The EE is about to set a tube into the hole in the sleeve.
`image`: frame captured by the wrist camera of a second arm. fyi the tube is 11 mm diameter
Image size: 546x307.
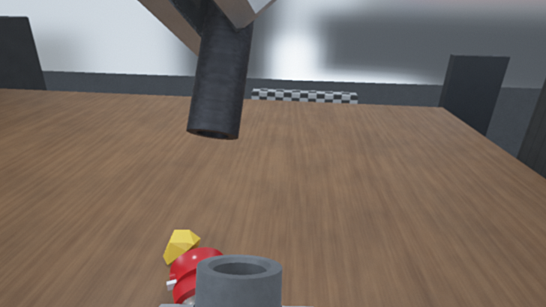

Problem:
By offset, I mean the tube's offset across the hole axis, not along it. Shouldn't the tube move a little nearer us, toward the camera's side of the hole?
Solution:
No
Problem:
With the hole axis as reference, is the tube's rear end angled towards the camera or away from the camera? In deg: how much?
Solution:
Away, 2.2°
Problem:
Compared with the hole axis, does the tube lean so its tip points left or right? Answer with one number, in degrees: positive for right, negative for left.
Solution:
-5.3
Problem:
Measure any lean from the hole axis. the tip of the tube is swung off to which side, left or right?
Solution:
left
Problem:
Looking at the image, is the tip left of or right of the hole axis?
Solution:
Left
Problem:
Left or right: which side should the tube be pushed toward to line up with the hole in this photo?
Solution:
right
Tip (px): (212,134)
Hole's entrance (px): (239,265)
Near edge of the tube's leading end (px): (211,130)
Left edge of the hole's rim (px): (212,264)
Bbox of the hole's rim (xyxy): [212, 258, 266, 273]
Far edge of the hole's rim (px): (238,258)
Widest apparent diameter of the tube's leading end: 53 px
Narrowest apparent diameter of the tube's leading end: 8 px
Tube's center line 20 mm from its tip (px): (225,46)
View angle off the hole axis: 74.8°
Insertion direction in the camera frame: [-0.04, 0.99, -0.11]
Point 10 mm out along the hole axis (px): (241,217)
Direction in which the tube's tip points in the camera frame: [-0.12, 0.98, -0.15]
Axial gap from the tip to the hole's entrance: 27.4 mm
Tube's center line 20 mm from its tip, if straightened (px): (217,43)
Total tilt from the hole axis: 5.7°
